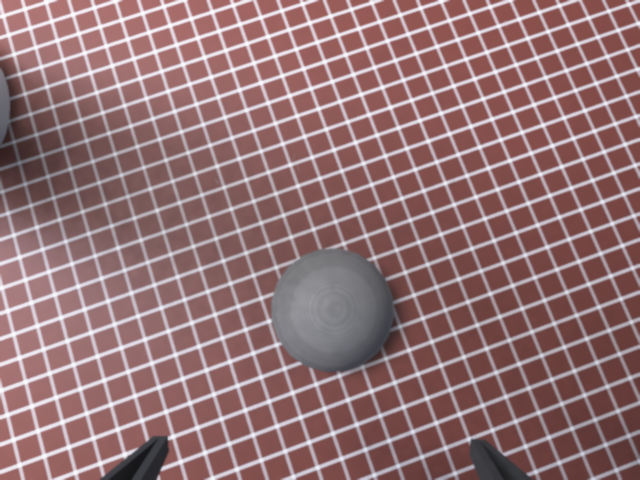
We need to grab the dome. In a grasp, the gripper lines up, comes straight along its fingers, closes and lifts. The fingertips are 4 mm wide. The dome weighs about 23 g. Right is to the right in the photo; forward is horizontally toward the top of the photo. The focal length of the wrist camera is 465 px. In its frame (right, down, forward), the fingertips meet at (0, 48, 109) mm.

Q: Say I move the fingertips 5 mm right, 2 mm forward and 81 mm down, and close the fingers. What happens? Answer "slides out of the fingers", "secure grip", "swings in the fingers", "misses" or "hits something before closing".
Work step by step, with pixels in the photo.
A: Open fingertips: (244, 382) and (418, 384)
Their height above the table: 9 mm
Way in: clear.
Between the pads: nothing. They close 4 mm to the side of it.
Answer: misses
